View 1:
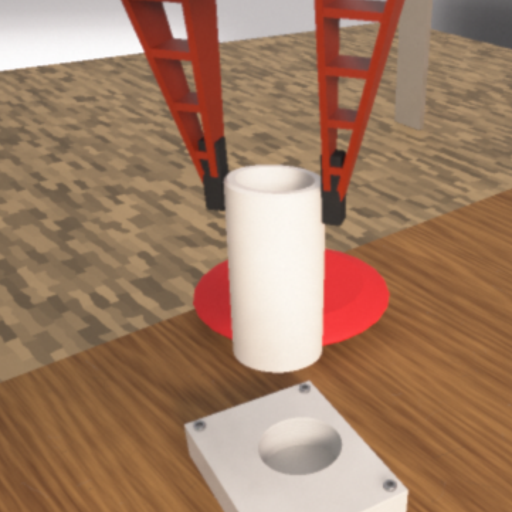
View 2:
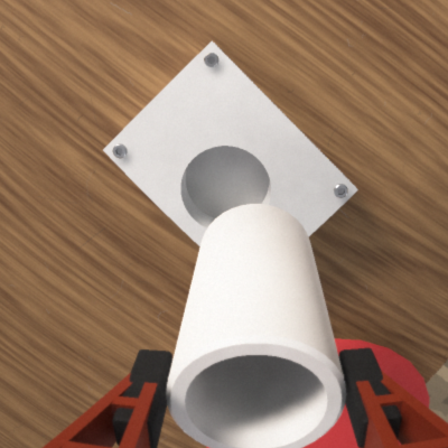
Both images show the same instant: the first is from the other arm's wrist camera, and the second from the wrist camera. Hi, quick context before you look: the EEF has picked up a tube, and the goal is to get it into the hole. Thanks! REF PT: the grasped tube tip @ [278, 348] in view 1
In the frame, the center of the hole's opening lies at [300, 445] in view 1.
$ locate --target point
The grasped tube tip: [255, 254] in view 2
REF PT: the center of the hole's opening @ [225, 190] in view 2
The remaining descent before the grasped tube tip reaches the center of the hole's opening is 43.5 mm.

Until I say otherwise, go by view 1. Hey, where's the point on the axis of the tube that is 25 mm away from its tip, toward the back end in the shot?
[277, 296]

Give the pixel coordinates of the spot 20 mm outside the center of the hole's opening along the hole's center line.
[298, 411]

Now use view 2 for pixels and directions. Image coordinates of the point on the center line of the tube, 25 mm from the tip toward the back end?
[255, 292]

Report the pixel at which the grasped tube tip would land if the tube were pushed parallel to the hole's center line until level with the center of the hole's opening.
[253, 216]

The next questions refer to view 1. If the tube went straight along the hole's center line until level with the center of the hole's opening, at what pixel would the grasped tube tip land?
[283, 424]

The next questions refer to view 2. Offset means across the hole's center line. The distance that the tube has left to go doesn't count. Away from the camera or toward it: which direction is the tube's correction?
Toward the camera.

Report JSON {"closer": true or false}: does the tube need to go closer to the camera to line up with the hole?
{"closer": true}

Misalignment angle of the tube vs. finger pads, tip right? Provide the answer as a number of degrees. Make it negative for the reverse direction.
1

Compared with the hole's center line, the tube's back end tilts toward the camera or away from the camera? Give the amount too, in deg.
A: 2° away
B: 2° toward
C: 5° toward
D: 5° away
D

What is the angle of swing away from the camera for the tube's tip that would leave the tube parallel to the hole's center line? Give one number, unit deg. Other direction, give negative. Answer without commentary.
5

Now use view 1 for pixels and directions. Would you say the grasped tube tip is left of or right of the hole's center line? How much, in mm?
Left, 7 mm
